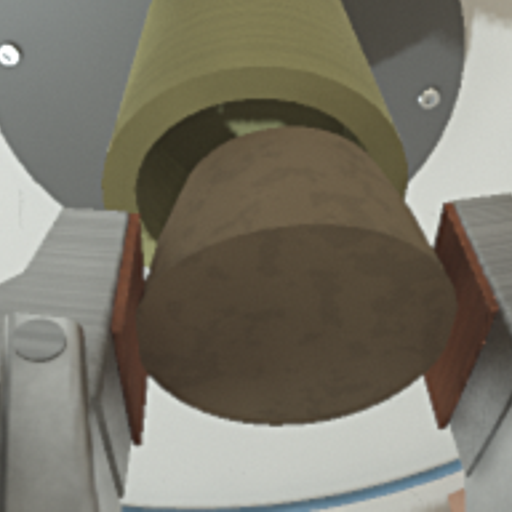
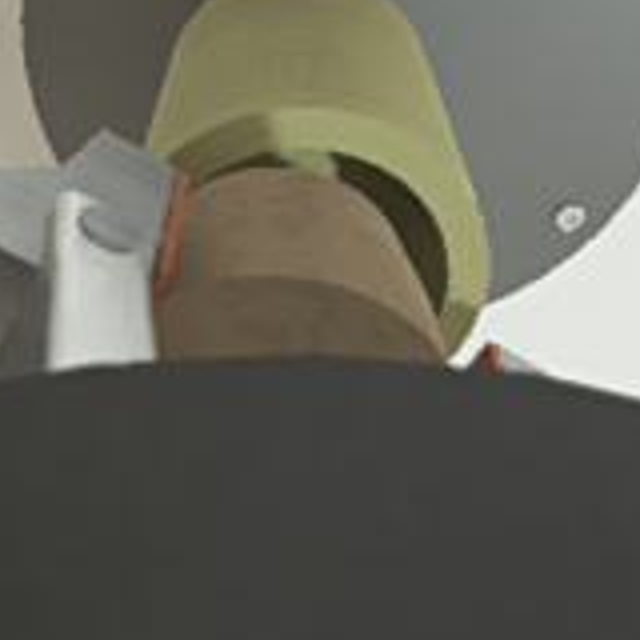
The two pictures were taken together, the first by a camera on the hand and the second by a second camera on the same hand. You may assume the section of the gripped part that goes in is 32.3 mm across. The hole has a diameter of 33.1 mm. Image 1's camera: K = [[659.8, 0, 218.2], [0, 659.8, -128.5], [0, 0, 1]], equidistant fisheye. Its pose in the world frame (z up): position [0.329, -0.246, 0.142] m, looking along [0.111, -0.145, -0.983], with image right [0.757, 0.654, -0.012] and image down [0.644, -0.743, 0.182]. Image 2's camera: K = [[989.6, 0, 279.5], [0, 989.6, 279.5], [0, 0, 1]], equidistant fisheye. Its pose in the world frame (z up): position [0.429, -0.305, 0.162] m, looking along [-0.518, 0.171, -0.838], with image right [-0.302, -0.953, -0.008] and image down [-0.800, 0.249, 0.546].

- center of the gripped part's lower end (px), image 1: (284, 213)
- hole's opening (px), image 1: (256, 199)
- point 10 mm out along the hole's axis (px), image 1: (259, 247)
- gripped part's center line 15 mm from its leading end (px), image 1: (291, 289)
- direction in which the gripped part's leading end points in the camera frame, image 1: [0.02, -0.15, 0.99]
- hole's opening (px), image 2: (302, 281)
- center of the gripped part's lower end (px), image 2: (275, 280)
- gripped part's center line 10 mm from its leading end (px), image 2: (274, 337)
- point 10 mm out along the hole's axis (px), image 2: (303, 334)
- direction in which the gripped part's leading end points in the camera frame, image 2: [0.02, -0.58, 0.82]
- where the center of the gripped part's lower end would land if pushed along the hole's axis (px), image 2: (276, 265)
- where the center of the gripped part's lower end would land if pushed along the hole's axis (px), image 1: (282, 200)

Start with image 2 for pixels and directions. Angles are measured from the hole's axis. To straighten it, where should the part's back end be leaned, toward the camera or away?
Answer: It should be leaned toward the camera.

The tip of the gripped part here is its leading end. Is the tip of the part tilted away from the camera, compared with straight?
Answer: No

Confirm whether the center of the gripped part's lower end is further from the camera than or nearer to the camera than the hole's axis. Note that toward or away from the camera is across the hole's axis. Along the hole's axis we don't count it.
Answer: nearer

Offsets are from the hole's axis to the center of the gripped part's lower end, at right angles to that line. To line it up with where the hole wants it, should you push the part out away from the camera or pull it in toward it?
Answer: Push out

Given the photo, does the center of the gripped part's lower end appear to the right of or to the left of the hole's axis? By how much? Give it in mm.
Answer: 3.0 mm left

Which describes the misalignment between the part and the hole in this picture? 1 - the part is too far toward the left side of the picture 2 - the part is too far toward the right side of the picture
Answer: 1

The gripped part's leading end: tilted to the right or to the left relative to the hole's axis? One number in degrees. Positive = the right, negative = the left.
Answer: 0

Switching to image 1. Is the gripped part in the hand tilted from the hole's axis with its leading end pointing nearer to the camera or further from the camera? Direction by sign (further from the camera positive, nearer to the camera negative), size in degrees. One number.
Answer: 2

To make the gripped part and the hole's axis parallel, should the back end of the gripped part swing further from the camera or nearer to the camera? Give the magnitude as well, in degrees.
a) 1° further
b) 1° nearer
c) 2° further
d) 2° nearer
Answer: c

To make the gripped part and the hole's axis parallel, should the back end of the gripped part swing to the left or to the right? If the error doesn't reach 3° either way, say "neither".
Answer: neither
